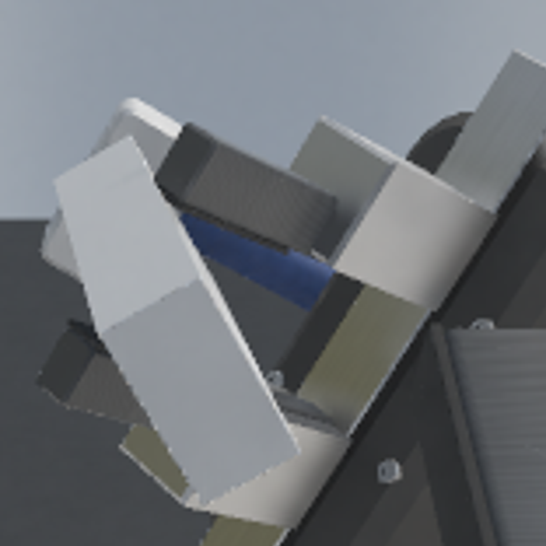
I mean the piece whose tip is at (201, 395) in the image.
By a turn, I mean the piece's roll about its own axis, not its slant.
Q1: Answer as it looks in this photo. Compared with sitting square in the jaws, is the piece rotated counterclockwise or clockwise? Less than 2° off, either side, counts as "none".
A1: Clockwise
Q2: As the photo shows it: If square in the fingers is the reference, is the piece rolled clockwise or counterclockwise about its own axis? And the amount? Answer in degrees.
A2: 30° clockwise
